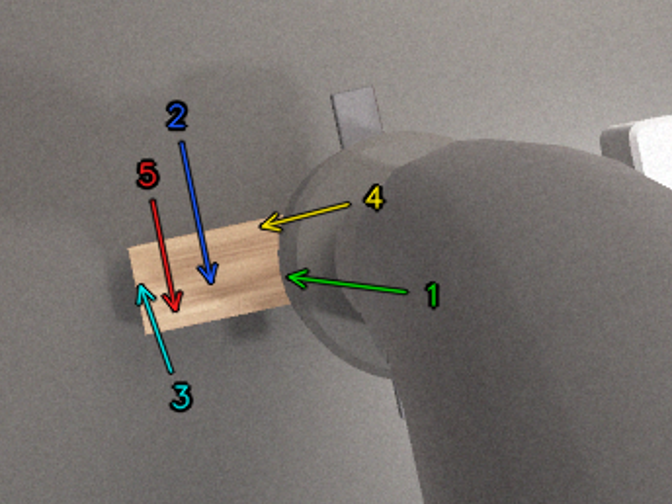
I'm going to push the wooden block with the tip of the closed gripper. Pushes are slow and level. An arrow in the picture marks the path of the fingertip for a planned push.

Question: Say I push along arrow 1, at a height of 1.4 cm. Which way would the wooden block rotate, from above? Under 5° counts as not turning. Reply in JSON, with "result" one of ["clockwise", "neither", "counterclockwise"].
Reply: {"result": "neither"}
